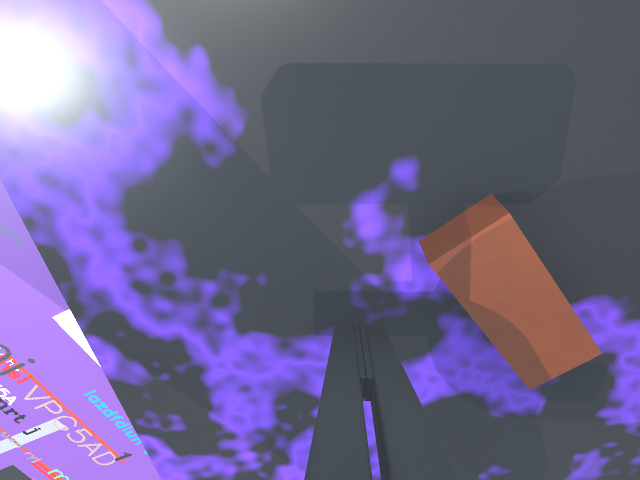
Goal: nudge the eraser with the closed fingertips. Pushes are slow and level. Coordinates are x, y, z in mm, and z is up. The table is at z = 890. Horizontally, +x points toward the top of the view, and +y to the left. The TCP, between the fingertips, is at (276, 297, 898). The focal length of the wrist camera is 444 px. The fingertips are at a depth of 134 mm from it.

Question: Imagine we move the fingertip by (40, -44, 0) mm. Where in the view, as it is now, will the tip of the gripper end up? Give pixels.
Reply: (533, 216)

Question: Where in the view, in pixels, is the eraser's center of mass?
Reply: (511, 298)

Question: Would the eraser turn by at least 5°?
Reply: Yes

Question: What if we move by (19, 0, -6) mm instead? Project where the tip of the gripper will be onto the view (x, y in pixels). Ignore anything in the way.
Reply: (359, 271)
